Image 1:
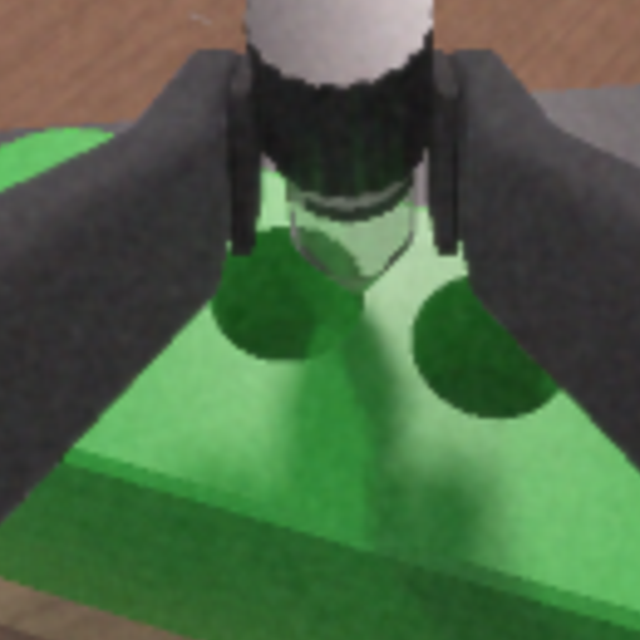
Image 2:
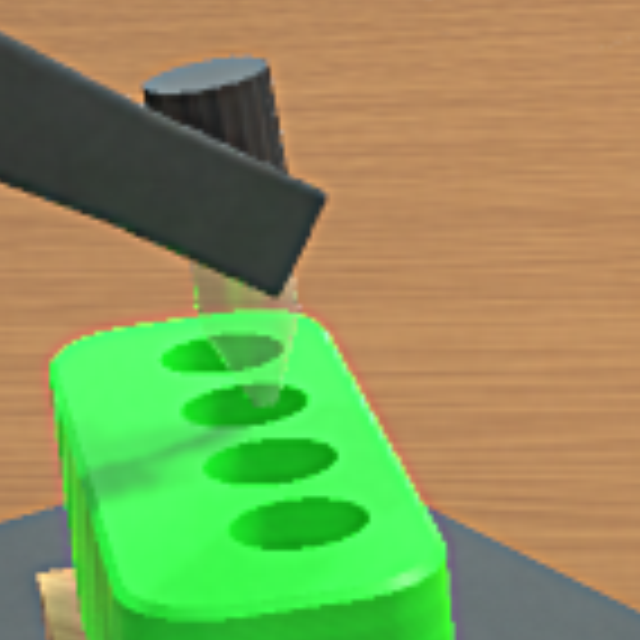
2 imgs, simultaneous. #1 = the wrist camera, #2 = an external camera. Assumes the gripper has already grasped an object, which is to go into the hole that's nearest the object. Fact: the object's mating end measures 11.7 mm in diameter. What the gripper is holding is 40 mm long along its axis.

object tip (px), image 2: (265, 402)
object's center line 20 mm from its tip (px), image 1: (349, 160)
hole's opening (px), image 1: (287, 291)
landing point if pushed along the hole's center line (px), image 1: (357, 293)
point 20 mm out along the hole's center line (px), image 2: (227, 246)
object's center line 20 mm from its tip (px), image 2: (235, 241)
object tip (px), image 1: (357, 279)
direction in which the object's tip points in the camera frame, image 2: [0.20, 0.92, 0.34]
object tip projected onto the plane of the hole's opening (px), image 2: (267, 421)

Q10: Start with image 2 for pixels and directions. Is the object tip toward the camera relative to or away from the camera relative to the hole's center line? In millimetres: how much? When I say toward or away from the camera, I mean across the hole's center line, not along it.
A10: toward, 6.5 mm

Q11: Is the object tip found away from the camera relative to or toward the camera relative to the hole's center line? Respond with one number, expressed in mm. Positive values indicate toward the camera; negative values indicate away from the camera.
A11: 6.5
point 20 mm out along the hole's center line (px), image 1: (281, 164)
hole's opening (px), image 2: (245, 405)

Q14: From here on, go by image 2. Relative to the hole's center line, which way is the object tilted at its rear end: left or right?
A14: left

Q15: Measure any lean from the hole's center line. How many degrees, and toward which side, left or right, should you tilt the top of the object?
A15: 4 degrees, right
